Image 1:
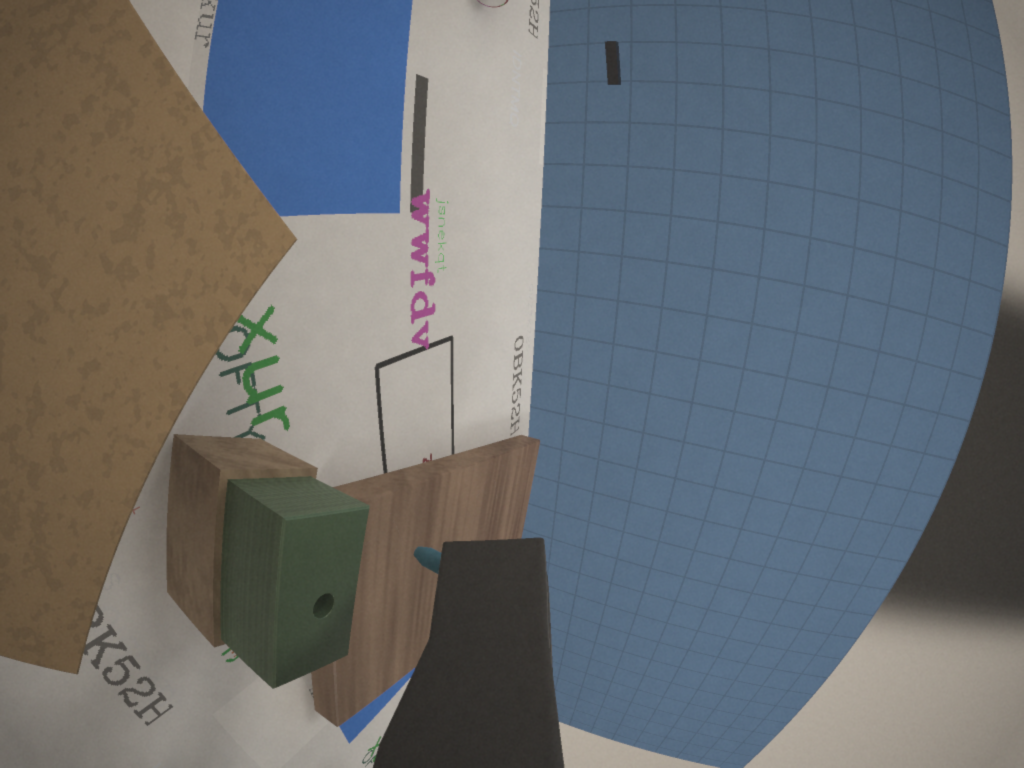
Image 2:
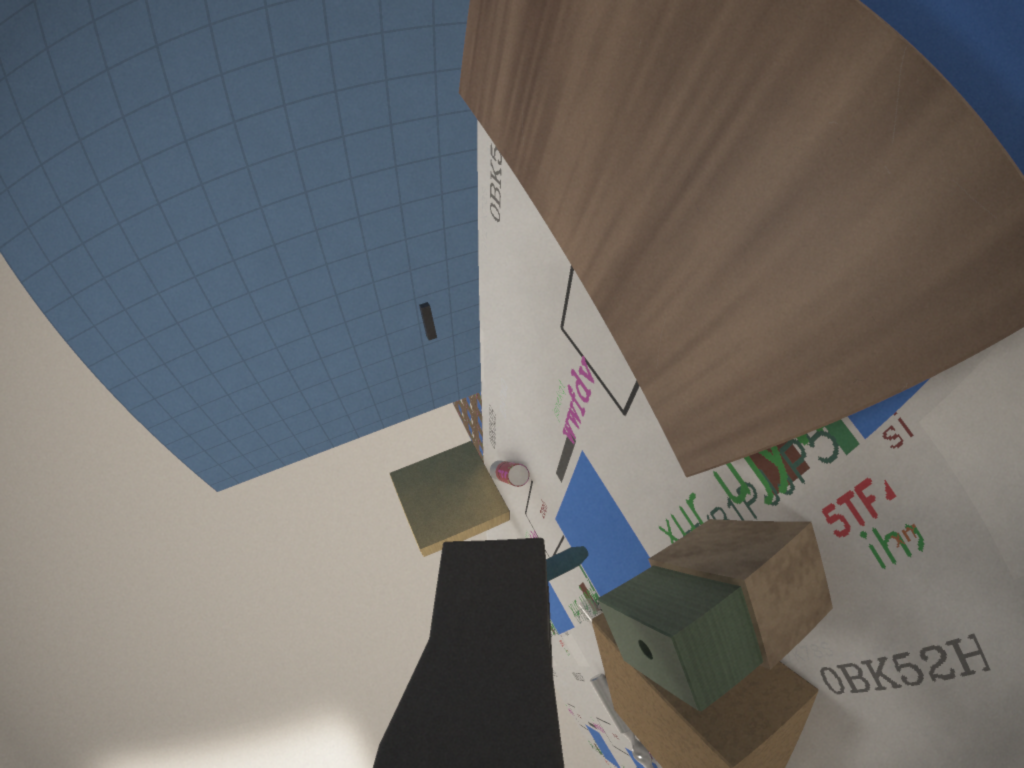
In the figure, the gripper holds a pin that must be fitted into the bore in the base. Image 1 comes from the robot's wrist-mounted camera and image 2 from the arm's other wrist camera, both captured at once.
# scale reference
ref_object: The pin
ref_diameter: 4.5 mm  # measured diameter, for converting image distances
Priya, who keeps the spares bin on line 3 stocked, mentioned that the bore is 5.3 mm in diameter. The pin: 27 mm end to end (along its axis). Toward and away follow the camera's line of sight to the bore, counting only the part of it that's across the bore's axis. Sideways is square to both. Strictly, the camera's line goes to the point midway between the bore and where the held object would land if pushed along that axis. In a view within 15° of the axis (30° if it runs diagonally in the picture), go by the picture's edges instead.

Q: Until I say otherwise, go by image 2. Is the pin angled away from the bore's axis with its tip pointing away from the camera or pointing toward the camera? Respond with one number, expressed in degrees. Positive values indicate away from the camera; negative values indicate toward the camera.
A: 5
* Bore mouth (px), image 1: [324, 606]
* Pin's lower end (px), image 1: [417, 551]
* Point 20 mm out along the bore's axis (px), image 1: [411, 660]
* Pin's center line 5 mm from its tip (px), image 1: [435, 561]
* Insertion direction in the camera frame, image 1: [-0.89, -0.19, 0.41]
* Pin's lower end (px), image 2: [585, 551]
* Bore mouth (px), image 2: [645, 649]
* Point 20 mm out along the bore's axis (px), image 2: [564, 696]
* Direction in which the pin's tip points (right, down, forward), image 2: [0.89, -0.29, 0.37]
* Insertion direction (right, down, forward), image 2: [0.89, -0.34, 0.29]
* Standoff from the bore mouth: 2 mm
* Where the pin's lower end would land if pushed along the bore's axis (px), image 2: [591, 547]
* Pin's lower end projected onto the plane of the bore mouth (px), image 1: [411, 548]

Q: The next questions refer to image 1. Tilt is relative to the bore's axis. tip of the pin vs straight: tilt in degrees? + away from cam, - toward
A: -4°

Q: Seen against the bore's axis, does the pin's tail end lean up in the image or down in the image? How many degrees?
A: Down, 3°

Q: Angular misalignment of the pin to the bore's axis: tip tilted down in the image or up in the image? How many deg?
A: Up, 3°
